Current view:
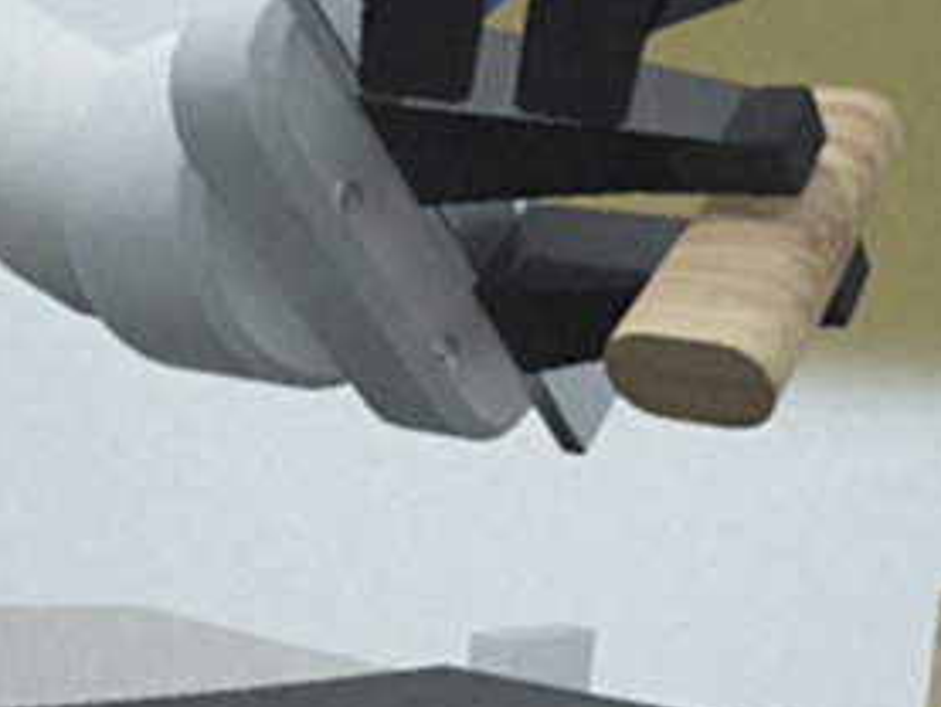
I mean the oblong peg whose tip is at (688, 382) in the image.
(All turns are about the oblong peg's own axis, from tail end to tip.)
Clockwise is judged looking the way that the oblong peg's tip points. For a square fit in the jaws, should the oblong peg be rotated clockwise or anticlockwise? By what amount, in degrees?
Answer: 7° clockwise
